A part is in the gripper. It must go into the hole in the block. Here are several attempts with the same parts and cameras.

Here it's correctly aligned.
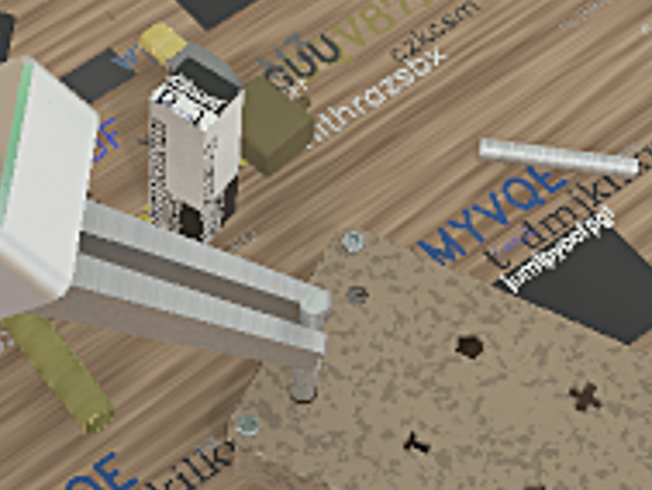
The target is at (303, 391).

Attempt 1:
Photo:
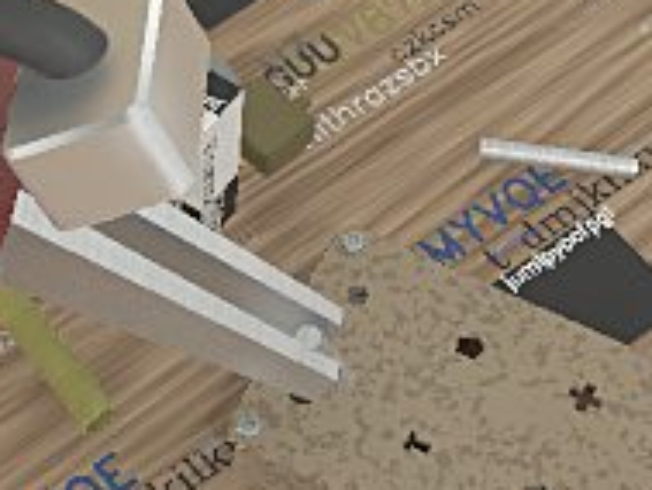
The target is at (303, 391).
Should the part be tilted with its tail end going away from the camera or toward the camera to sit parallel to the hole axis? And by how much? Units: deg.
Away, 17°

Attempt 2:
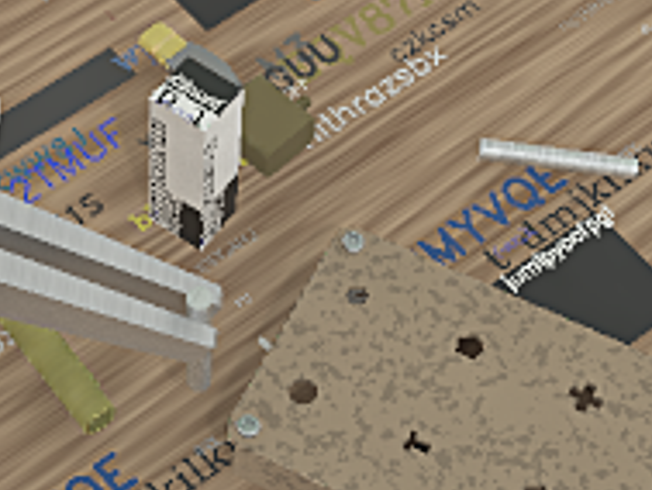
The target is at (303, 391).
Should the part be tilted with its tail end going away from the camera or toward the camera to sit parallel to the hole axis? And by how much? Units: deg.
Away, 2°

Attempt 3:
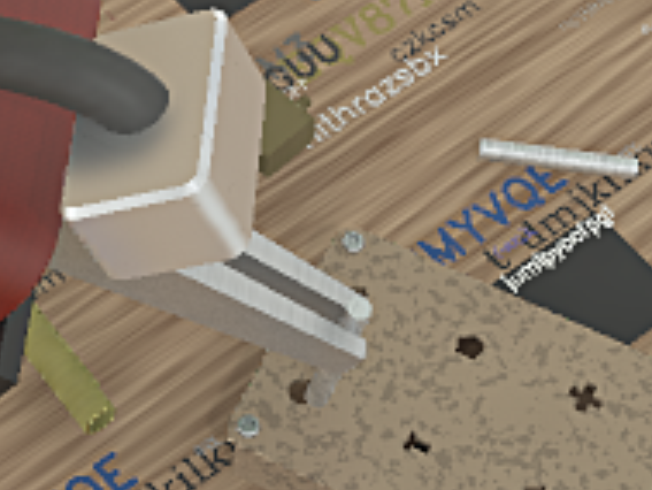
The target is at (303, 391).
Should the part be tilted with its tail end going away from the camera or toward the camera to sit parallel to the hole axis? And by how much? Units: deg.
Toward, 3°
